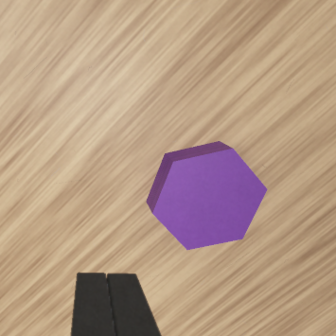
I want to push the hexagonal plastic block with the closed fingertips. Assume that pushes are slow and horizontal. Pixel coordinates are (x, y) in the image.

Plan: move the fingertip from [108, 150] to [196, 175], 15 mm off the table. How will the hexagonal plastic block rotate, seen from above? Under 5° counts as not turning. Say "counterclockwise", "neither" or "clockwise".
clockwise
